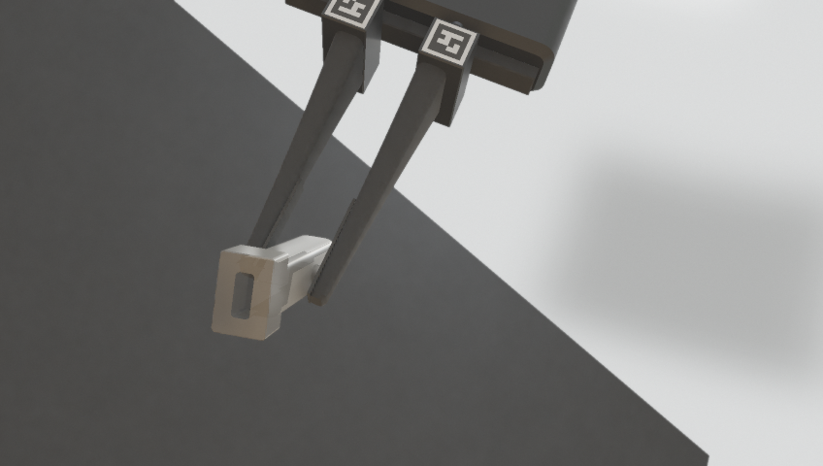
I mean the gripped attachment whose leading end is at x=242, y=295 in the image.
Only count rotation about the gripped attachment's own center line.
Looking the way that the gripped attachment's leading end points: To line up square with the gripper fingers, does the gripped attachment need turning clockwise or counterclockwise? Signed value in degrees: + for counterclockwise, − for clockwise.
13
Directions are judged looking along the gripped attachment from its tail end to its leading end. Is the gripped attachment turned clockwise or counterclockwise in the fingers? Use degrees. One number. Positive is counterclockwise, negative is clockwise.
-13
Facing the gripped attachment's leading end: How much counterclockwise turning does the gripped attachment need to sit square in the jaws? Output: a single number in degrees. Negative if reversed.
-13
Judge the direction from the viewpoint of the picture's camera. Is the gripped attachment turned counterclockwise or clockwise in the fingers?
counterclockwise
